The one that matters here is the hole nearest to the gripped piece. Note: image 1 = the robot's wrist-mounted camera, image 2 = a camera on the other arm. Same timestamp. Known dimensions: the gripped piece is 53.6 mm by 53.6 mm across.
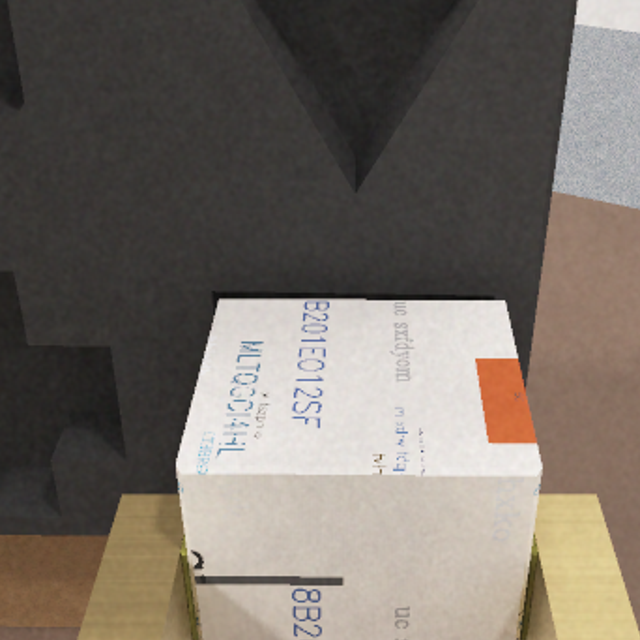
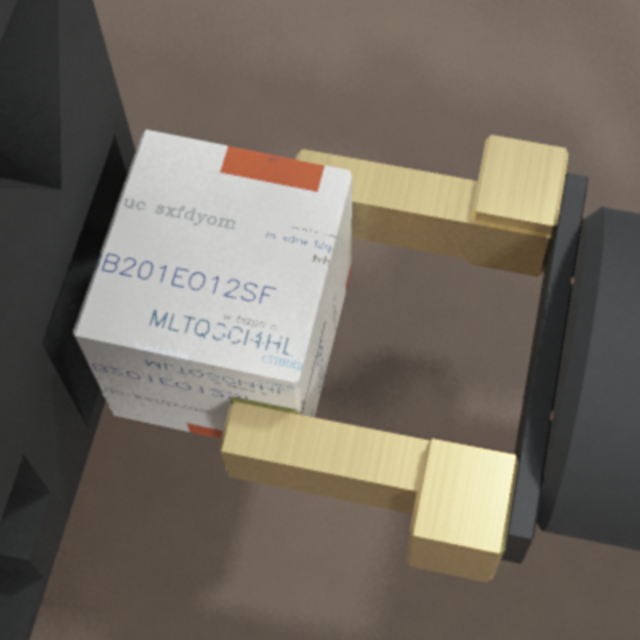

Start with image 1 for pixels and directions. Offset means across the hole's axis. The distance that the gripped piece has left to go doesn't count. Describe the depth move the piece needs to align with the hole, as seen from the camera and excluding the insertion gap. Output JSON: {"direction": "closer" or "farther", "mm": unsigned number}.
{"direction": "farther", "mm": 4}
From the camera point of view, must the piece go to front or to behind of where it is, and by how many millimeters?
To behind, 4 mm
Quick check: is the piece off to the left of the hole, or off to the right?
It's off to the right.
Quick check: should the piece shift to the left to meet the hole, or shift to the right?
It should shift to the left.
